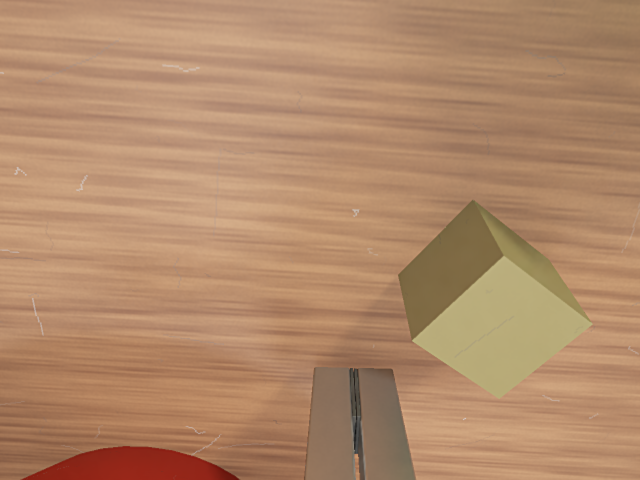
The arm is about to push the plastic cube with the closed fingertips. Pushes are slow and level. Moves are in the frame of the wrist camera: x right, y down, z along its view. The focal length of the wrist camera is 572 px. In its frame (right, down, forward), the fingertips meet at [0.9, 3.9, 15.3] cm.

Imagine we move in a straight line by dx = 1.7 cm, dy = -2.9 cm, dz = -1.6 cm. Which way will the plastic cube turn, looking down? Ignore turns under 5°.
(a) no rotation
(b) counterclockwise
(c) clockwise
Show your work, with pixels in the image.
The push goes from [352, 386] to [426, 280].
In the image, it goes mostly up.
The center of mass is at [485, 297]. Projected to the push's height, it's at [479, 283].
The push's line passes left of the center of mass.
Pushing up, left of the center of mass, turns it clockwise.
Answer: c

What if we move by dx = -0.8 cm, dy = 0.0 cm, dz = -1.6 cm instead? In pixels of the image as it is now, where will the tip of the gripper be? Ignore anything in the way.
[322, 403]
